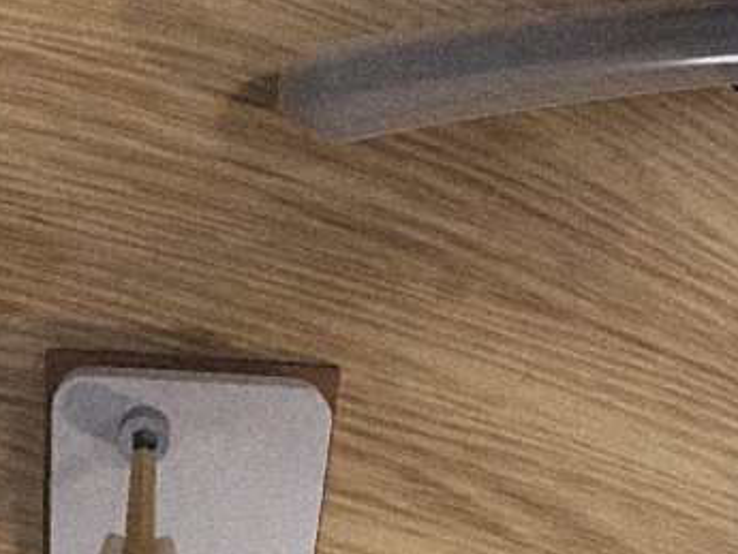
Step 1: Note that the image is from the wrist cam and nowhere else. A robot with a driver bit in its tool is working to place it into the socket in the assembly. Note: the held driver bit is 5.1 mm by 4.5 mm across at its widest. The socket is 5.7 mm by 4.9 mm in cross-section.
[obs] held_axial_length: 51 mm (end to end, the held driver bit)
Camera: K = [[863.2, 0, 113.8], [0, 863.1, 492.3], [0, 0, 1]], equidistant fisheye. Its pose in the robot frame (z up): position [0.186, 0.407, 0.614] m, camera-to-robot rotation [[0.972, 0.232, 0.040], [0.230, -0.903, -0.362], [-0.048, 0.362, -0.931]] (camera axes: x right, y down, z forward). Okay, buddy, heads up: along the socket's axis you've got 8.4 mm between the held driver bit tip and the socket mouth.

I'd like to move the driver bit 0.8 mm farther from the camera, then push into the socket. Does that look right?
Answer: No. That move goes the wrong way. Shift the driver bit 0.8 mm closer to the camera. Then guide it straight in.

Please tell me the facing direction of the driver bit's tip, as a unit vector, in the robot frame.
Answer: [0.00, 0.00, -1.00]

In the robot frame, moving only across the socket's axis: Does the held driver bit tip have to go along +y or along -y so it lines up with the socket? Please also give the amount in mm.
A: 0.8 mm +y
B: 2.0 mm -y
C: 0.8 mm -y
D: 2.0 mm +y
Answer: A

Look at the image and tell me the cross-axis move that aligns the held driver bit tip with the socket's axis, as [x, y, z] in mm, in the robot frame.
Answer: [-0.3, 0.8, 0.0]

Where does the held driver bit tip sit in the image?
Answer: x=143, y=459

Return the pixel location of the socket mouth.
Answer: x=143, y=441

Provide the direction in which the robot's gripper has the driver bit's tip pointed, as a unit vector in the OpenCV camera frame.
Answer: [0.05, -0.36, 0.93]

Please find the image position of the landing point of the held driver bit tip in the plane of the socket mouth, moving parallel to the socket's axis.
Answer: x=144, y=446

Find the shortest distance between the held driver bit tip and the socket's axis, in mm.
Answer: 0.9 mm
